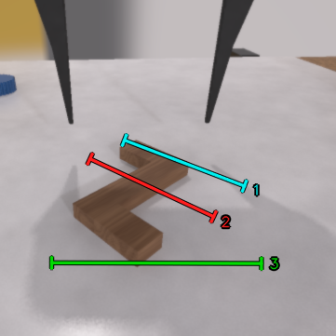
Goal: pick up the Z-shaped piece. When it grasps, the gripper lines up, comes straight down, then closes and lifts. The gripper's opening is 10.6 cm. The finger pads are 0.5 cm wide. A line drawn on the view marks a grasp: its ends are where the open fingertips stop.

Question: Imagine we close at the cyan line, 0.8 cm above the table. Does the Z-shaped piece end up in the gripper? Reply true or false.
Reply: false
